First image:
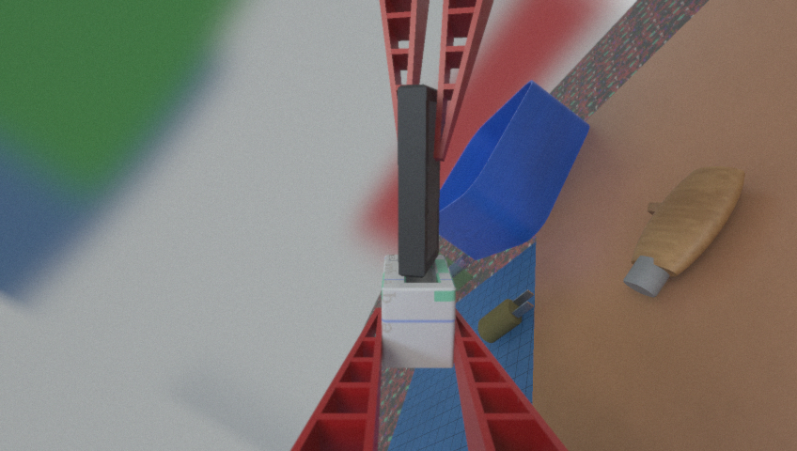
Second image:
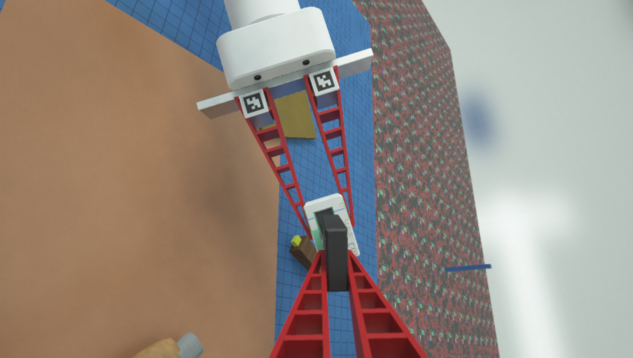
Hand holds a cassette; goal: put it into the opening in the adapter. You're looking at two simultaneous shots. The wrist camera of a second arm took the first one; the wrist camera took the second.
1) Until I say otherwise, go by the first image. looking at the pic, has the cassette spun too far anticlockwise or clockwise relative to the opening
clockwise

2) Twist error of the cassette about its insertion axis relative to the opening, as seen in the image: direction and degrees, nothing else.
clockwise 16°

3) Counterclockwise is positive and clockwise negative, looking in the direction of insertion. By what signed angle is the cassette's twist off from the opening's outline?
-16°

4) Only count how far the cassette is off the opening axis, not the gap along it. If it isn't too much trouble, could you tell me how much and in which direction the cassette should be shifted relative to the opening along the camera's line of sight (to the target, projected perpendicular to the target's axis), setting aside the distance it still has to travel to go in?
2 mm toward the camera

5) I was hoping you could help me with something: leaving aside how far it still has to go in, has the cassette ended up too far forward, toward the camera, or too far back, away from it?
back

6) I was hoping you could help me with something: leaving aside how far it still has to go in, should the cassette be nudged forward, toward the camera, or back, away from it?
forward
